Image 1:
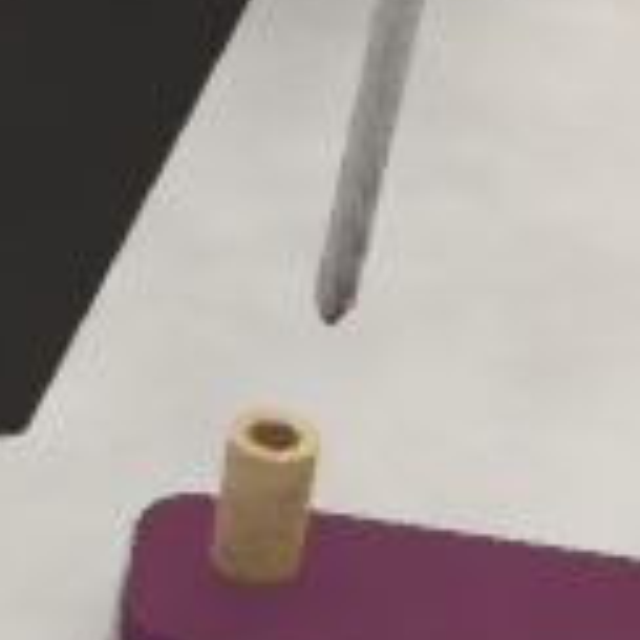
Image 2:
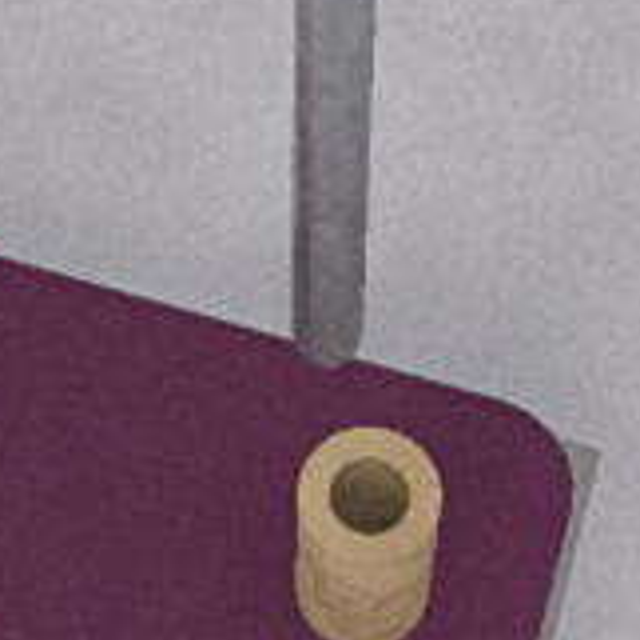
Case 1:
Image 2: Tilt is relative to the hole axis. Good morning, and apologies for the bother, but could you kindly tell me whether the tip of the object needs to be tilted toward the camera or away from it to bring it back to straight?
Away

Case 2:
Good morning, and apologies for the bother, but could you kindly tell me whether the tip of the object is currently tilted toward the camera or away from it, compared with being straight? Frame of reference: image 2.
Toward

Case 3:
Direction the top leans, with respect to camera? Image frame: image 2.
Away from the camera.

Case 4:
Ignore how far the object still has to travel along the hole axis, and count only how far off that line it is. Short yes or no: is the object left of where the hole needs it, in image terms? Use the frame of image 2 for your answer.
Yes

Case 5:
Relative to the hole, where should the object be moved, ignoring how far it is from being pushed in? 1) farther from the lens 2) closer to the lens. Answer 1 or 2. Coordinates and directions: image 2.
2

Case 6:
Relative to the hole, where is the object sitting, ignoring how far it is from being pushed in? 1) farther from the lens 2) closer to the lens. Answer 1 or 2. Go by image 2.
1

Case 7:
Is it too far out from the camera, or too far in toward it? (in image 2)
Too far out from the camera, 2.3 mm.
